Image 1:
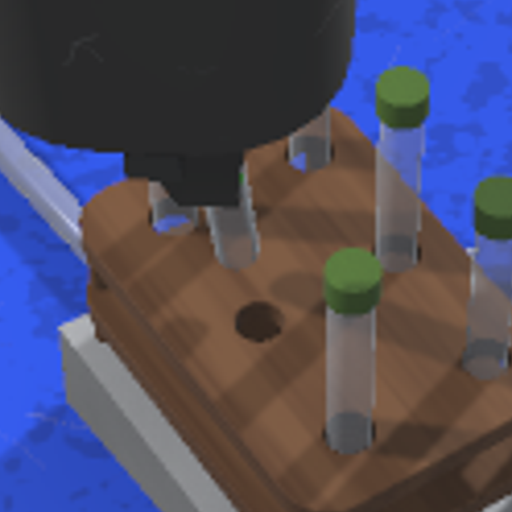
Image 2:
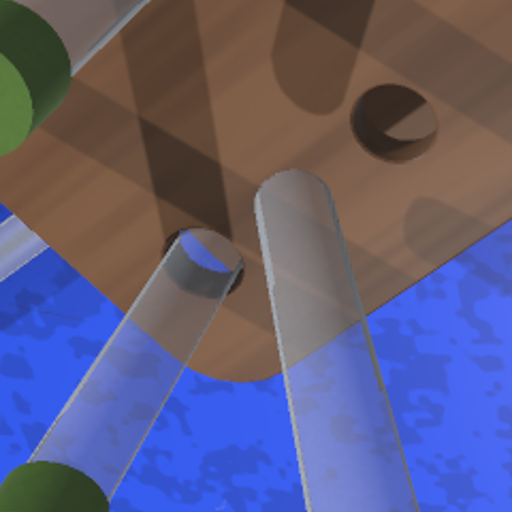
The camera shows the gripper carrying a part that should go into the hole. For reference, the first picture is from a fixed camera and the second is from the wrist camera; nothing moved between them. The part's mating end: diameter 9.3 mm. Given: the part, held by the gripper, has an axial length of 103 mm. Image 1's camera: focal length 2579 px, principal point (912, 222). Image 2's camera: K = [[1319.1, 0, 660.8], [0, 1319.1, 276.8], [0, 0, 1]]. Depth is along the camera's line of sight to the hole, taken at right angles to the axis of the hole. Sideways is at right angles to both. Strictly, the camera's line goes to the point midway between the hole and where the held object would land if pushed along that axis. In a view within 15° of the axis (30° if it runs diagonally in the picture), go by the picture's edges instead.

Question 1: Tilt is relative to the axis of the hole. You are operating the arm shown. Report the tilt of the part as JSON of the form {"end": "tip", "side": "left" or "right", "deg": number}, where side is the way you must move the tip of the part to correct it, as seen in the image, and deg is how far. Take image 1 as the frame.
{"end": "tip", "side": "left", "deg": 3}

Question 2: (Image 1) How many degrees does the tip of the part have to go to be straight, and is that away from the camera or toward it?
20°, toward the camera

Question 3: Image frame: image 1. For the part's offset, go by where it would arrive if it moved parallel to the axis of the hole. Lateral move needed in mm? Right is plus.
4.3 mm

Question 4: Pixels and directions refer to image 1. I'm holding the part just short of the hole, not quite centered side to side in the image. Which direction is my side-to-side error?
Leftward.

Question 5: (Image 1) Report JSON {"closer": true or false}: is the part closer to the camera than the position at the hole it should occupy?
{"closer": false}
